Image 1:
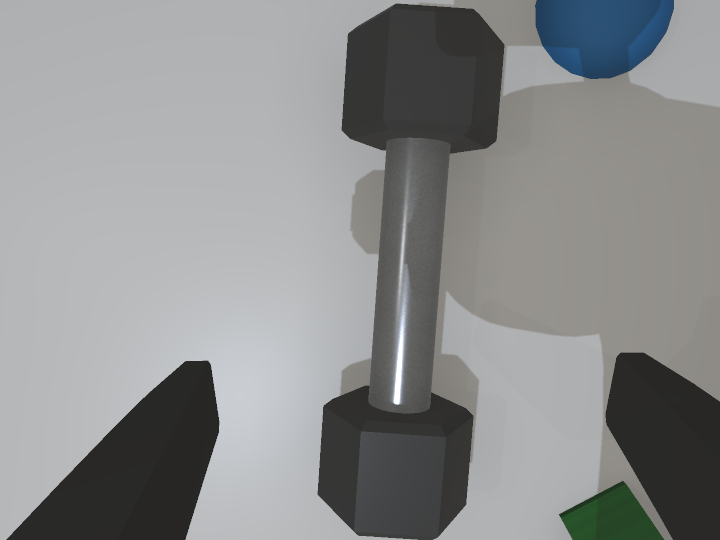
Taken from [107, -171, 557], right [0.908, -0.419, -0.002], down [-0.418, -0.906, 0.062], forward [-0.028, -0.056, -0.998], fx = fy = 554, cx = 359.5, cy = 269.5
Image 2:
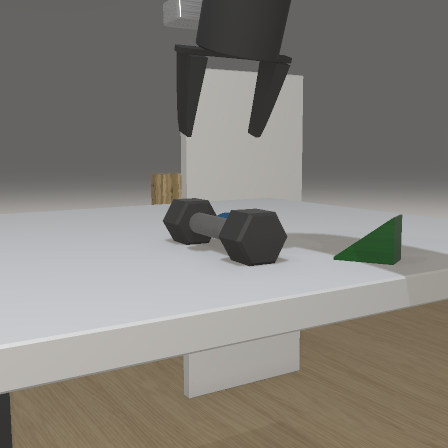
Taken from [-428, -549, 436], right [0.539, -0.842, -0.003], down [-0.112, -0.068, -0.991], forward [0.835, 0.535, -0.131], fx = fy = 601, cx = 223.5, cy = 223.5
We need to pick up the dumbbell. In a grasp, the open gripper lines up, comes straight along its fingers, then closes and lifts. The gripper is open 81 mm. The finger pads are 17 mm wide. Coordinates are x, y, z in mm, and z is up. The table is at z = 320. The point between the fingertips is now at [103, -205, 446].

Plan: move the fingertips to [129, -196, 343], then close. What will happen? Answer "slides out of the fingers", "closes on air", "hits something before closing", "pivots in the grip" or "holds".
holds

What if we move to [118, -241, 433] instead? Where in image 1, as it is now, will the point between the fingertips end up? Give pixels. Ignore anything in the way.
[531, 488]

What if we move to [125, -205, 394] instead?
[461, 311]

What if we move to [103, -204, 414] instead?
[400, 353]

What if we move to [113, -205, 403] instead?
[429, 333]

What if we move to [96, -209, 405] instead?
[383, 375]

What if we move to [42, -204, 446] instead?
[145, 509]
